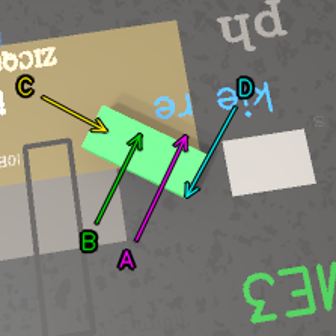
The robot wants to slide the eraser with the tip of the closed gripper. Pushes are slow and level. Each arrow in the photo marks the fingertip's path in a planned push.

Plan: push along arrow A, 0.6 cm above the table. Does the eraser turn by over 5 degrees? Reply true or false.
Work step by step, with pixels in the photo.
The push goes from (136, 240) to (185, 136).
In the photo, it goes mostly up.
The center of mass is at (144, 152).
The push's line passes right of the center of mass.
Pushing up, right of the center of mass, turns it counterclockwise.
Answer: true
